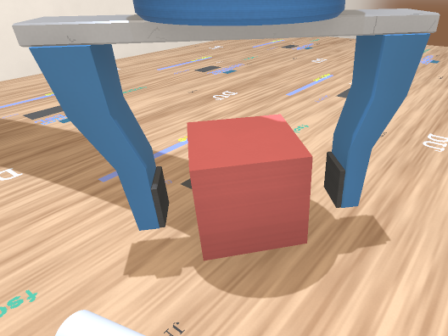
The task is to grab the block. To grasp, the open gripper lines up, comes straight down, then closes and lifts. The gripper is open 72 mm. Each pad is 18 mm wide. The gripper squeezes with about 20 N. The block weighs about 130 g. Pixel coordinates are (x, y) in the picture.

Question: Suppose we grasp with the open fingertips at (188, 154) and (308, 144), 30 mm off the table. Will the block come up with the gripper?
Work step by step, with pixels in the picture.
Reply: Way in: clear.
The fingers overlap it by 20 mm from their tips.
Width at the pads: 52 mm
Once gripped, the pads press on it head-on.
Weight: about 130 g
Center of mass: (245, 181), 26 mm horizontally from the middle of where it's gripped
The pads can hold that.
Answer: Yes.
